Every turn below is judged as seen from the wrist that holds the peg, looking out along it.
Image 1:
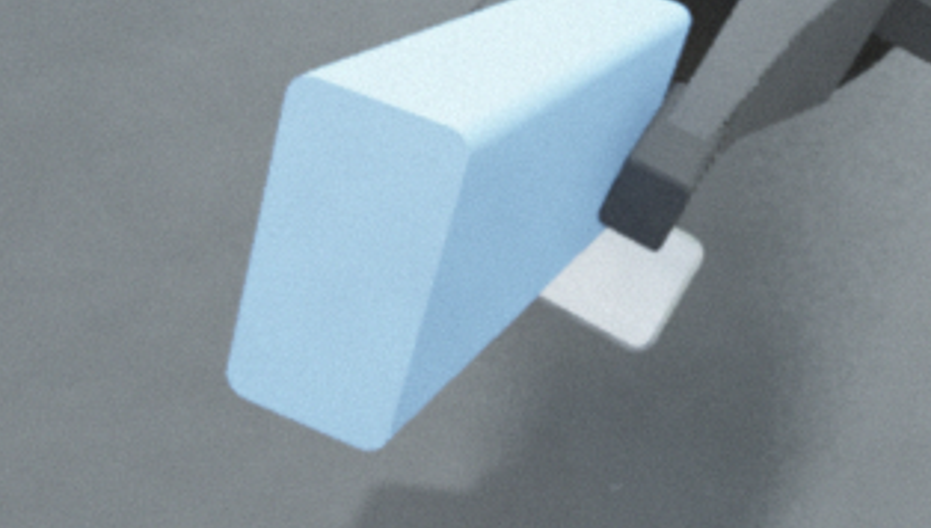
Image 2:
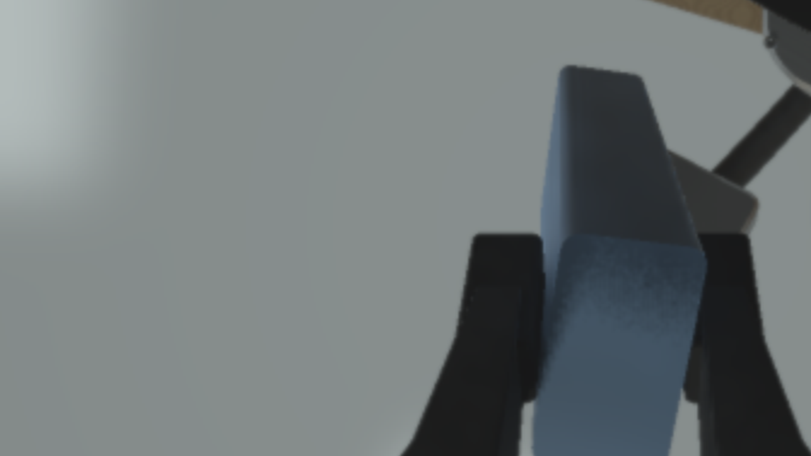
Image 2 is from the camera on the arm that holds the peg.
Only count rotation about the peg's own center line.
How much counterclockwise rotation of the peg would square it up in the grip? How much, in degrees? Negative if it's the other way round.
+9
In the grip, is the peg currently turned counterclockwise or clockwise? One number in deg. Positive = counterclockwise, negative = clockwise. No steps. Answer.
-9
